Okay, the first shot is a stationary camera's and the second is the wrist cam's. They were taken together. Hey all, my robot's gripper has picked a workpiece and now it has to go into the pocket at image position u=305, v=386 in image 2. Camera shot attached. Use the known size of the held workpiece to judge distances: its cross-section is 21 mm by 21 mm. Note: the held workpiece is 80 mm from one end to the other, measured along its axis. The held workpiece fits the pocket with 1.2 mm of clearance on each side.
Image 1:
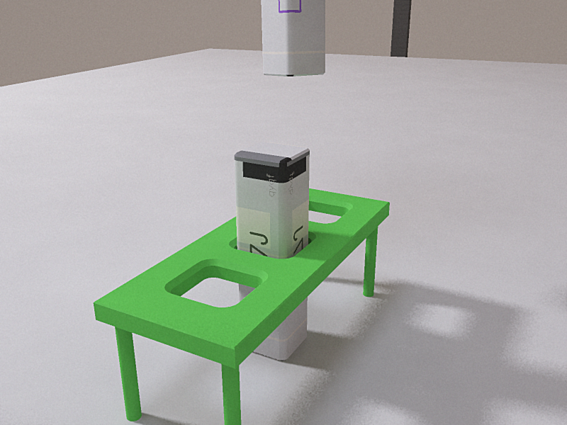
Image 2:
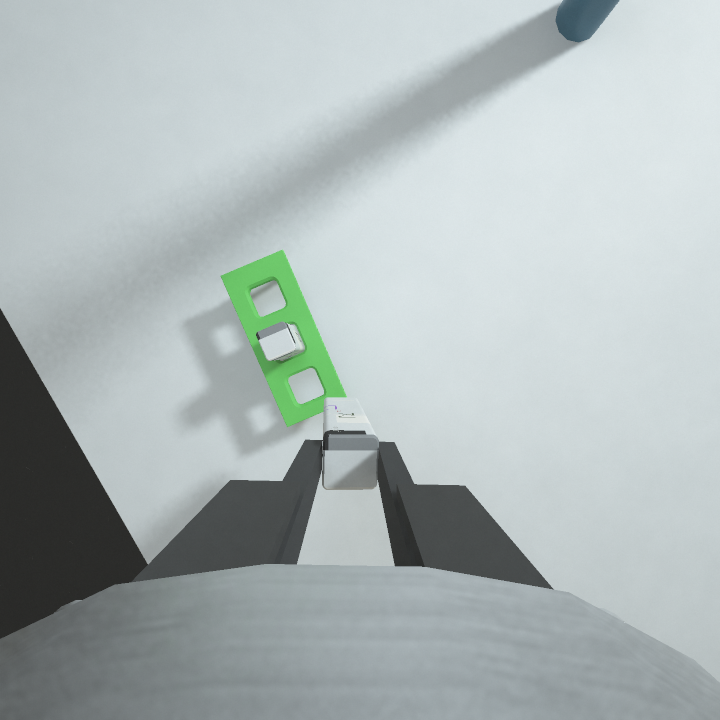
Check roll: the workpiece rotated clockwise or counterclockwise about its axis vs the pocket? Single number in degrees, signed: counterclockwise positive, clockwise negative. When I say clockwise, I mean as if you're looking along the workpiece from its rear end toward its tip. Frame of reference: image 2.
-25
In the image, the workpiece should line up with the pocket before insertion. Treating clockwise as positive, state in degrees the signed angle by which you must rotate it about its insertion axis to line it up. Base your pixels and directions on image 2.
-25°
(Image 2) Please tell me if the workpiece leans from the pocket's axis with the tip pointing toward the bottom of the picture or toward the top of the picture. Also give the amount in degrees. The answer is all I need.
up, 2 degrees
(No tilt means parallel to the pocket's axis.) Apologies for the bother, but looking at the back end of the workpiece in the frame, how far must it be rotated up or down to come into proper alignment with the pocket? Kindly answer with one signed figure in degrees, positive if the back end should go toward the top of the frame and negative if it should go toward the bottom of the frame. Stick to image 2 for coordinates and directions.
+2°
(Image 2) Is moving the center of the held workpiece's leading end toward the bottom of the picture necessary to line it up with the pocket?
no
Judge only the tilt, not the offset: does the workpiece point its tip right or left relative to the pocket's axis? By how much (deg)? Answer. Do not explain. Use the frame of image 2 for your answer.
left, 4 degrees
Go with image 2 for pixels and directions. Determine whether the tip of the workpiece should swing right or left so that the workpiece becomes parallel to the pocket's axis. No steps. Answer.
right
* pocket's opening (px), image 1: (315, 208)
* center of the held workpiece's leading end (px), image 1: (294, 74)
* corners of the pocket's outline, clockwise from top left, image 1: (278, 212), (303, 196), (351, 204), (329, 222)
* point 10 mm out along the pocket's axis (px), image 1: (315, 186)
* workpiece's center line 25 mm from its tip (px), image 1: (293, 15)
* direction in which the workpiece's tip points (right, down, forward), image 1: [0.02, 0.96, 0.29]
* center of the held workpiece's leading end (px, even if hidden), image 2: (340, 414)
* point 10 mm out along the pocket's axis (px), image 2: (303, 388)
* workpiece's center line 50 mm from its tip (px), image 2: (345, 439)
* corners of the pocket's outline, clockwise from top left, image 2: (285, 378), (313, 366), (325, 394), (297, 406)
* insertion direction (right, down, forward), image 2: [-0.03, -0.03, 1.00]
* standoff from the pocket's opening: 52.2 mm
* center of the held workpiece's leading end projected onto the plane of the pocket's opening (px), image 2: (342, 401)
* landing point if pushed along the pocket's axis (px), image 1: (293, 186)
